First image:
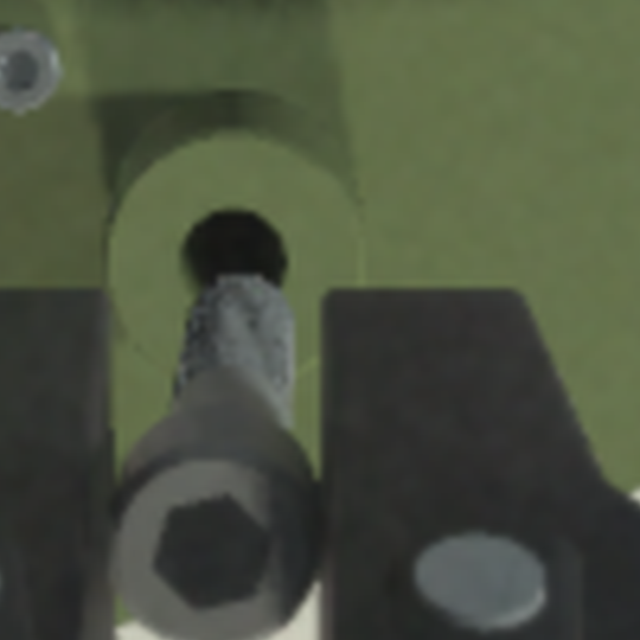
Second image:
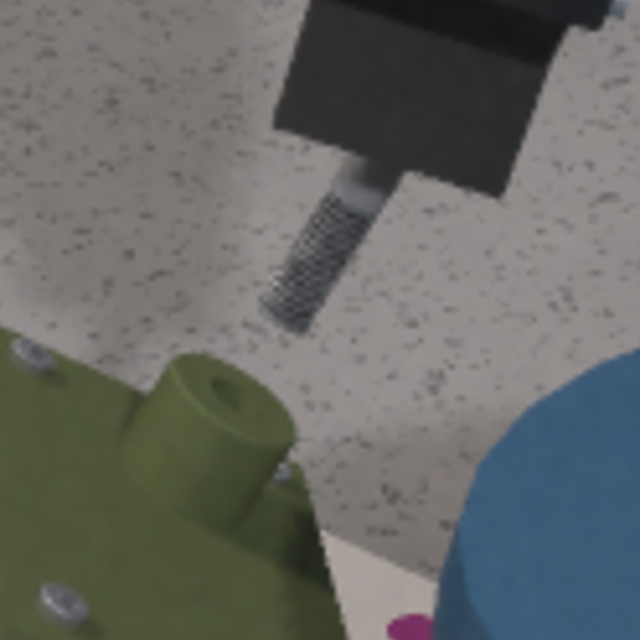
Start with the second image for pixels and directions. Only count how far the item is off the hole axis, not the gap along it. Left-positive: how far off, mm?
1 mm
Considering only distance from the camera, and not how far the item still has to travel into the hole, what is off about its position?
It is too close to the camera
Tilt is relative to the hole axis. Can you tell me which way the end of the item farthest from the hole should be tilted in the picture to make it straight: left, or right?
Right
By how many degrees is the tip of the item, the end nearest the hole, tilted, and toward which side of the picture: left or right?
2° to the right
